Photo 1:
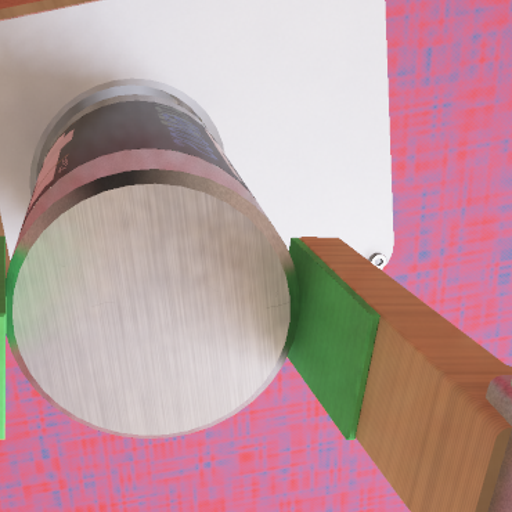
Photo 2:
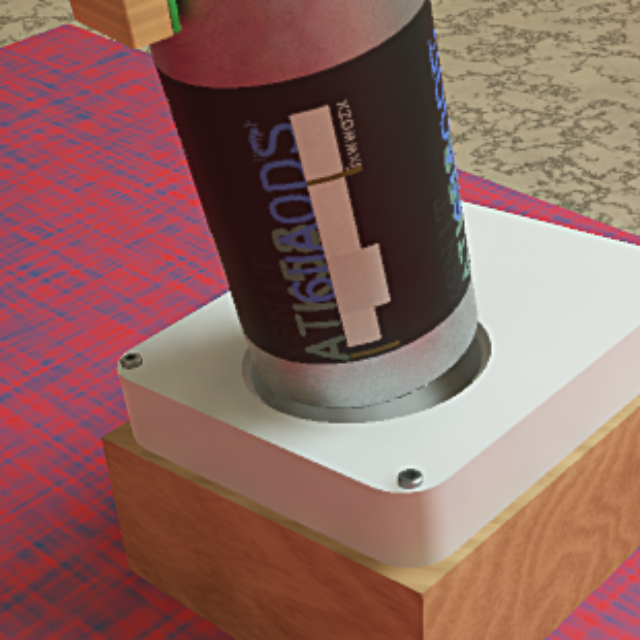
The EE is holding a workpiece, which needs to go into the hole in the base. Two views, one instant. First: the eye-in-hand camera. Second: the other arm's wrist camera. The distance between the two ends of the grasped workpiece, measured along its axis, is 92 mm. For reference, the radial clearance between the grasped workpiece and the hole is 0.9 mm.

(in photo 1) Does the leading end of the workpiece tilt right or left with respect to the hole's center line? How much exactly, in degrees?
right, 9°
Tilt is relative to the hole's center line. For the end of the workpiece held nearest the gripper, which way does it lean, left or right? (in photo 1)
left
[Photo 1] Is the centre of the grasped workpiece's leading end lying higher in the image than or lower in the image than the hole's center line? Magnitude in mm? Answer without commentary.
lower, 0.6 mm
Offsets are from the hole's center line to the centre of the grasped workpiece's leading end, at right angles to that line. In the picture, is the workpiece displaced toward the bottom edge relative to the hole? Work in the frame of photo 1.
Yes
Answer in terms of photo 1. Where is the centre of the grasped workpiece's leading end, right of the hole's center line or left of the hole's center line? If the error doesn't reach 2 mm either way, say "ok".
ok
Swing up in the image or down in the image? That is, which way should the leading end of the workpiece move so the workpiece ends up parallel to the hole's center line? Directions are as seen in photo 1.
down
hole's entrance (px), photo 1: (128, 180)
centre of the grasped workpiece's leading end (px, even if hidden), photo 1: (131, 185)
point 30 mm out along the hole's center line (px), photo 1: (151, 205)
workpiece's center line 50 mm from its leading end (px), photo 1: (138, 240)
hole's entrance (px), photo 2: (365, 353)
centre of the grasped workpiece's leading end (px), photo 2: (365, 338)
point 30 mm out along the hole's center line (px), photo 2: (352, 229)
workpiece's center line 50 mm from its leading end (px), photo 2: (316, 134)
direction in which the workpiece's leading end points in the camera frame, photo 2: [0.21, 0.65, 0.73]
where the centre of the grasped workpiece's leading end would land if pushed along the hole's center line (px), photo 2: (366, 354)
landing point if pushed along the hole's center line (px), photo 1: (128, 182)
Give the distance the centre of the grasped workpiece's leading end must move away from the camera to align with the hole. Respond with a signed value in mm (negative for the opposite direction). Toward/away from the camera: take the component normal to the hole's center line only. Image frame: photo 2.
+0.5
